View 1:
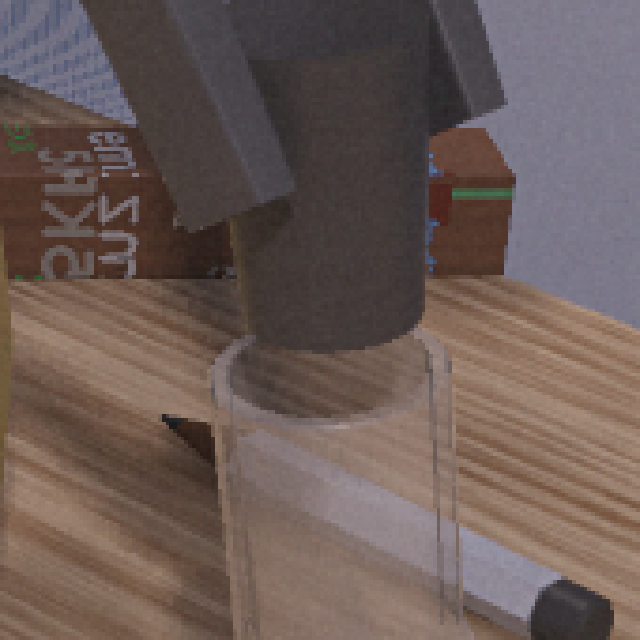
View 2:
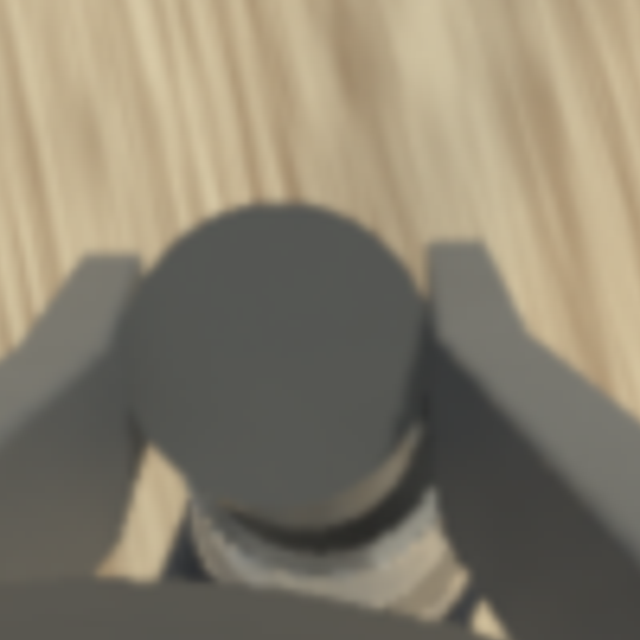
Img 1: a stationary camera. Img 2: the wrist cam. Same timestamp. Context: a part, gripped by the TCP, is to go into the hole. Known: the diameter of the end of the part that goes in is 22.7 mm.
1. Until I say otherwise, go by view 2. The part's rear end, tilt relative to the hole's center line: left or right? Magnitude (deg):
1° left
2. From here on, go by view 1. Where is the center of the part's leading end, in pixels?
(335, 313)
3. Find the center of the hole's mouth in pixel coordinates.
(329, 367)
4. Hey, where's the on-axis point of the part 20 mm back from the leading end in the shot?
(323, 141)
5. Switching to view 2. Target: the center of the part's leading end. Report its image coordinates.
(305, 418)
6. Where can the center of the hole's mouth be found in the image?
(322, 432)
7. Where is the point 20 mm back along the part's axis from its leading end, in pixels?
(289, 381)
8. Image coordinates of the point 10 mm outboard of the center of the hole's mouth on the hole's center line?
(317, 413)
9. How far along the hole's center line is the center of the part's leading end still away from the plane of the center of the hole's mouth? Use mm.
6.4 mm
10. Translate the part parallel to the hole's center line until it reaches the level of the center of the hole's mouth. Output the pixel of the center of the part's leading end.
(308, 430)
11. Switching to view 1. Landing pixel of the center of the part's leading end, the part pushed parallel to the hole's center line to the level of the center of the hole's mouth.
(339, 364)
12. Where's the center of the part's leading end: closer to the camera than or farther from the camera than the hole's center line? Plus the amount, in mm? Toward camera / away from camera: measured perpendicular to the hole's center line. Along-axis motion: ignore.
0.5 mm farther
